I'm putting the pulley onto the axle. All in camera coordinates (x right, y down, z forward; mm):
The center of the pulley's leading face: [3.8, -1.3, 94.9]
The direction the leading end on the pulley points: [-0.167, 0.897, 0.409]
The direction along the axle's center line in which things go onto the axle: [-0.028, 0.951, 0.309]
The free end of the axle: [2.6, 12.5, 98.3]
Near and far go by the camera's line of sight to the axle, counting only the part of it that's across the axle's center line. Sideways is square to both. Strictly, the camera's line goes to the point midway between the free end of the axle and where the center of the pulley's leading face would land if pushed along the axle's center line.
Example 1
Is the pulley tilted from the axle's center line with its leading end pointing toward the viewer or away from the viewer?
Away

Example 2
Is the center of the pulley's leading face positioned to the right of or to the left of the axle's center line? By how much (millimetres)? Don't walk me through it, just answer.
Right, 1 mm

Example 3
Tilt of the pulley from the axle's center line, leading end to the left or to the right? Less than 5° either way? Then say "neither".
Left

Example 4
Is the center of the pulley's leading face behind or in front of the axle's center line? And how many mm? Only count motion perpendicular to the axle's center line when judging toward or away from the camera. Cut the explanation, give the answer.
Behind, 1 mm
